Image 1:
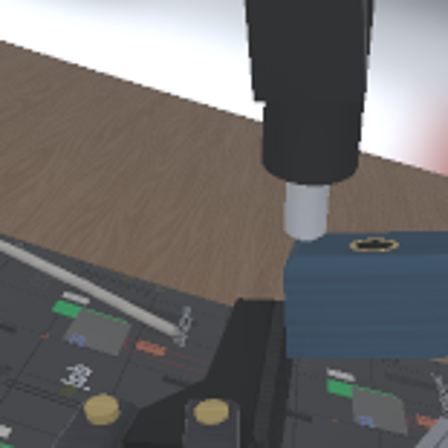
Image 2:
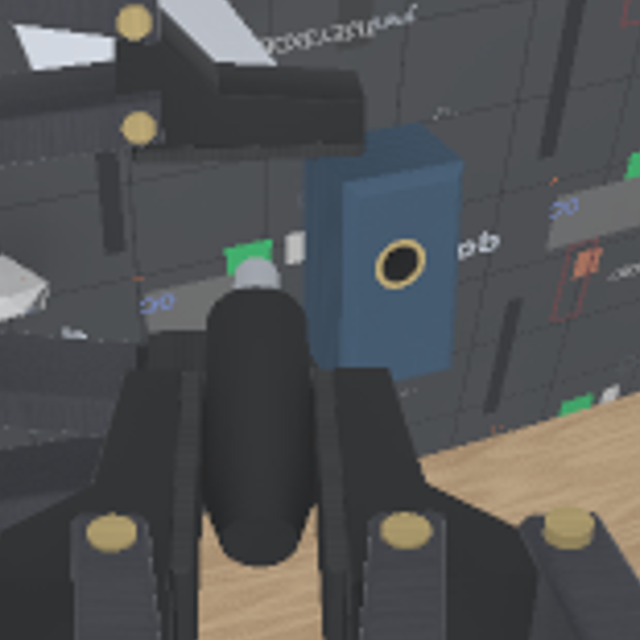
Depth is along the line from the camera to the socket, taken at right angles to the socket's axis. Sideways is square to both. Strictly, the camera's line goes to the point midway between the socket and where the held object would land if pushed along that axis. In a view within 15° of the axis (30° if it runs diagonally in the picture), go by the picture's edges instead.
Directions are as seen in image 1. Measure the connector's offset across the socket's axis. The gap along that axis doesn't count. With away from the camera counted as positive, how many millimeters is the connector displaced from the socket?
-23.7 mm
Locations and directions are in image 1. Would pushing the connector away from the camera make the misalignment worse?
No
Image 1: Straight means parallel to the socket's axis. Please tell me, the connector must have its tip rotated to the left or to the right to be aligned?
To the right.
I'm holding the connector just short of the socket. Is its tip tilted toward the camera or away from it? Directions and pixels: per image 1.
Away from the camera.
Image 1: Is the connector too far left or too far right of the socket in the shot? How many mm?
Left, 9.9 mm
